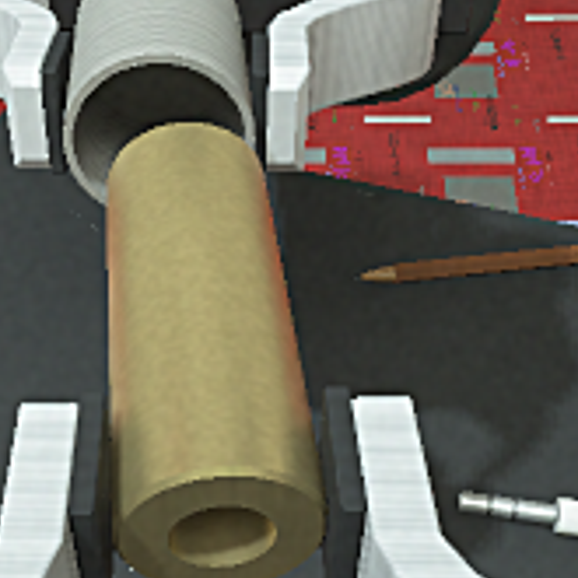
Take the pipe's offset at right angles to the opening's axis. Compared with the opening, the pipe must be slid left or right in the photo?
Left

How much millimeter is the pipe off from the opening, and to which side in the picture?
3.5 mm to the right

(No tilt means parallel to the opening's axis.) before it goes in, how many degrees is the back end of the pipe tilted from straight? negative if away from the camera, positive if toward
-2°

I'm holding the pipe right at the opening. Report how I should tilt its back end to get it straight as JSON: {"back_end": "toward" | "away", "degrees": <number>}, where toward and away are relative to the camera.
{"back_end": "toward", "degrees": 2}

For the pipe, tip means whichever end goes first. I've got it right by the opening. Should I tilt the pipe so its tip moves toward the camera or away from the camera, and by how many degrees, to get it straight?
Tip away from the camera, 2°

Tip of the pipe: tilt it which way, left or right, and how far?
2° to the right

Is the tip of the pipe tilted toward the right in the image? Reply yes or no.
no

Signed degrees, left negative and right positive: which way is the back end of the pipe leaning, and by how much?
+2°
